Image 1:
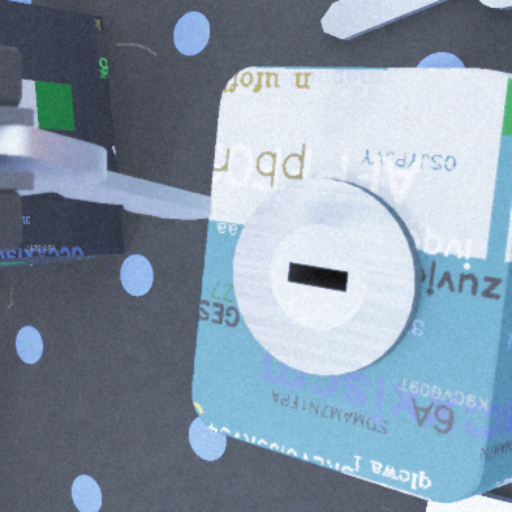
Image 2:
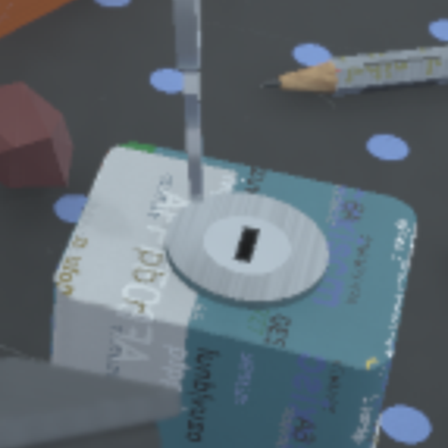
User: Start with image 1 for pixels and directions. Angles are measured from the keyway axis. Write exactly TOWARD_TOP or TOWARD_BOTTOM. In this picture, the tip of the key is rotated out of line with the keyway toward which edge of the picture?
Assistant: TOWARD_BOTTOM
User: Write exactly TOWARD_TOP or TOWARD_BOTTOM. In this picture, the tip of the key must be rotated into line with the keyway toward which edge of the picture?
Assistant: TOWARD_TOP
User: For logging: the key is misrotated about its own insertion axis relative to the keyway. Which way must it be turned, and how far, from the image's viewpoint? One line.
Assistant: clockwise 12 degrees
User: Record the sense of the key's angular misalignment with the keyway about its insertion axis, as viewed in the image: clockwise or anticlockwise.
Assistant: anticlockwise
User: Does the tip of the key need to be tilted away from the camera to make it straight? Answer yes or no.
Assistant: no
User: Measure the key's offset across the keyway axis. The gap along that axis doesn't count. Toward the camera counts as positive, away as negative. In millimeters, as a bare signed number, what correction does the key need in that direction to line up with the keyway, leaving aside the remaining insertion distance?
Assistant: 7.2
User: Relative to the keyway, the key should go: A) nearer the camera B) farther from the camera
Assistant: A
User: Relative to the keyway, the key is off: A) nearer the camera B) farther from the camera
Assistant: B
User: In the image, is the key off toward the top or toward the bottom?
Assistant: Top
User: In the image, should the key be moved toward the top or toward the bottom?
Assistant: Bottom
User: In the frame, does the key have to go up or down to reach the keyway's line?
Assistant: It has to go down in the frame.
